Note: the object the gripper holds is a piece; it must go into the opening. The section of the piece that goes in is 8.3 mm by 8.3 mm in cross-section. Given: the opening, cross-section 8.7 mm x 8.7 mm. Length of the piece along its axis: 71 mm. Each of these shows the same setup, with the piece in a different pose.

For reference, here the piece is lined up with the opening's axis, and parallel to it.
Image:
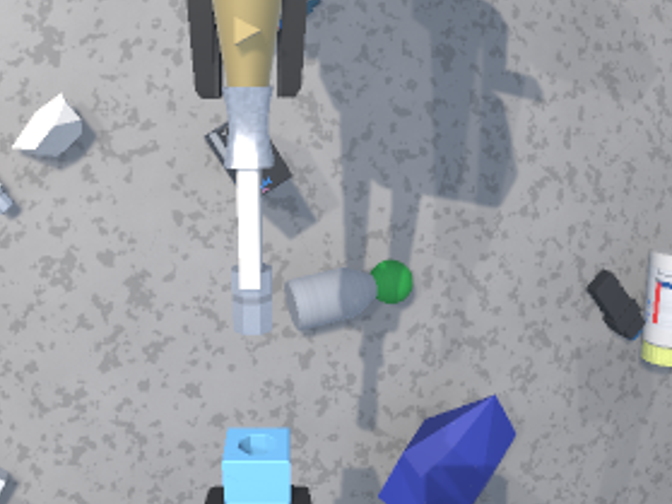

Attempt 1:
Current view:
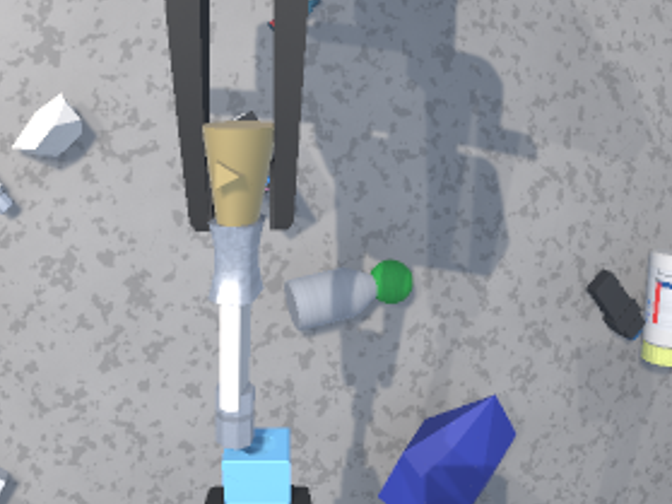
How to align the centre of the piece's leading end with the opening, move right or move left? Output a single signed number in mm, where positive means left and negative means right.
-5.2
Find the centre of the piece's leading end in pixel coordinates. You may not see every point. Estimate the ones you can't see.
x=234, y=439

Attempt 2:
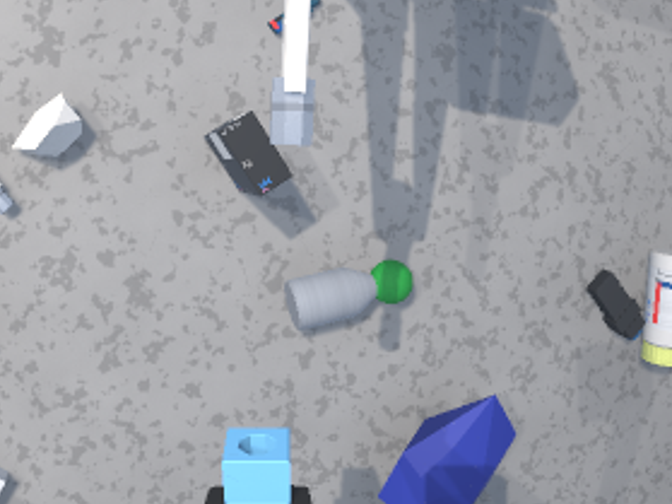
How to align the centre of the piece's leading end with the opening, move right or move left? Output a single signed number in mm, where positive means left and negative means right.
8.3
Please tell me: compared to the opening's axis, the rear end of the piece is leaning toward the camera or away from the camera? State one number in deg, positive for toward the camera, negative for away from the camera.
-5
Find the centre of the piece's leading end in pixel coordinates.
x=290, y=144

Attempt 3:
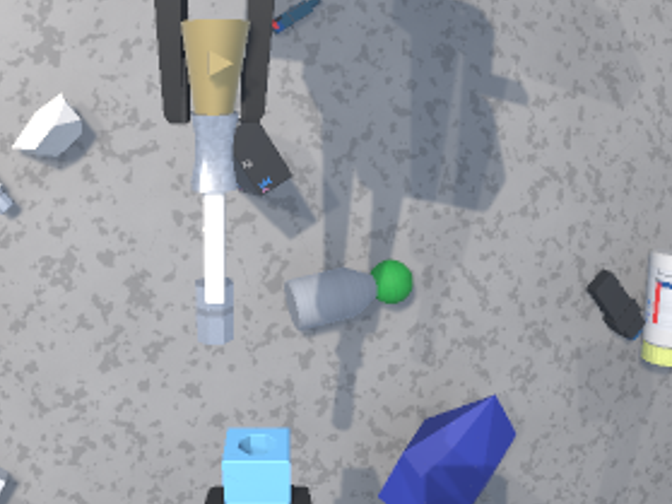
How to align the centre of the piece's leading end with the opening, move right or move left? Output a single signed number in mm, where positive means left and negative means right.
-8.6
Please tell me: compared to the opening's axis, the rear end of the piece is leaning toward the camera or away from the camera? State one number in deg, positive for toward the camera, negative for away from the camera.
2
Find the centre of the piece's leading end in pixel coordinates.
x=215, y=337

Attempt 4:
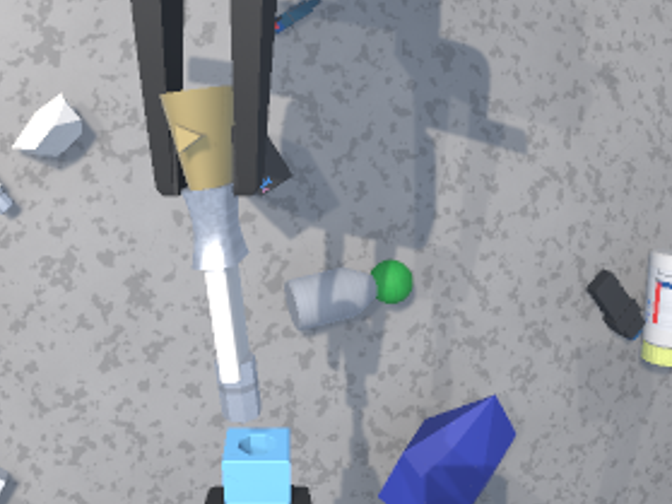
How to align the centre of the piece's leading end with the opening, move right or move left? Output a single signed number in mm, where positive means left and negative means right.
-3.1
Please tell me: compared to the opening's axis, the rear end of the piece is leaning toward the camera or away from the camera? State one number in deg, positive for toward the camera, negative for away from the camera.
-2
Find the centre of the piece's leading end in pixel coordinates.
x=242, y=414

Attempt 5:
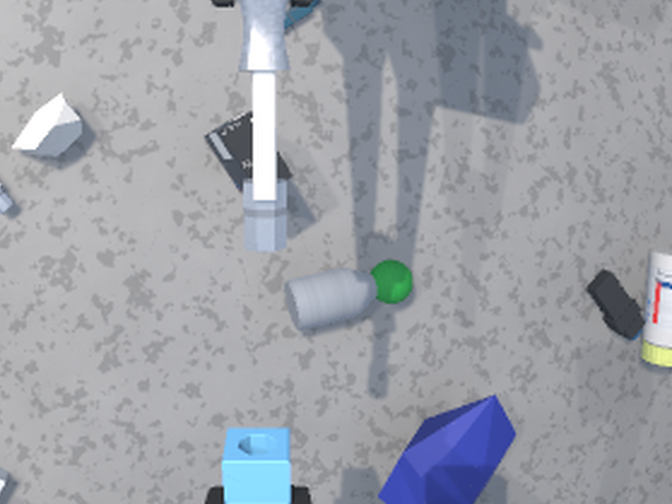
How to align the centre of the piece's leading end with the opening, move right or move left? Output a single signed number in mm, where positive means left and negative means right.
2.9
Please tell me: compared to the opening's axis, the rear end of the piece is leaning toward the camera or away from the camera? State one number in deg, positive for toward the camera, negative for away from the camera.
0
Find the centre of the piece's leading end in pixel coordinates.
x=265, y=246

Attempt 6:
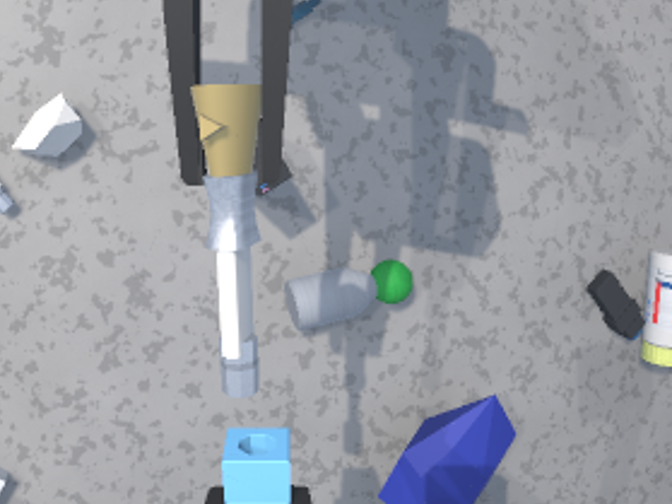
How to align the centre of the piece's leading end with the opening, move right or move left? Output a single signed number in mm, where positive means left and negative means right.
-3.4
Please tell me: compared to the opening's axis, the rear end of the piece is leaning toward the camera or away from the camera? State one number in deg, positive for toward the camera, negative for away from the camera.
-3
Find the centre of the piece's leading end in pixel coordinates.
x=240, y=391

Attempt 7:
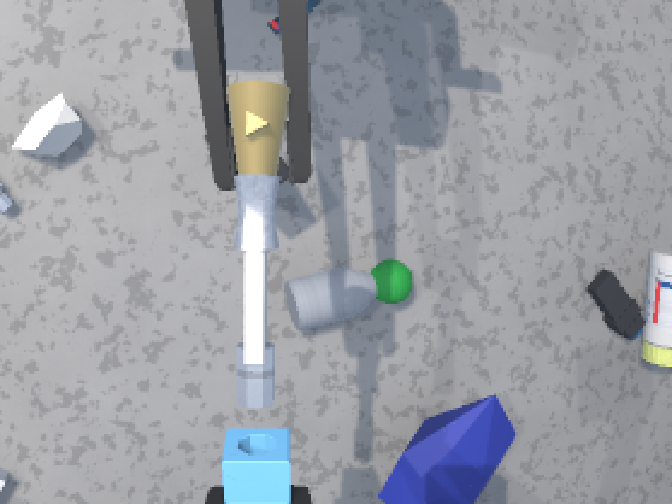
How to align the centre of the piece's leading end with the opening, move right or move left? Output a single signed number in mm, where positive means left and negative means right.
0.1
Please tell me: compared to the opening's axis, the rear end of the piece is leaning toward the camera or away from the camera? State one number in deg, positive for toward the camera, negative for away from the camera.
-10
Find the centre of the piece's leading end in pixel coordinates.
x=255, y=402
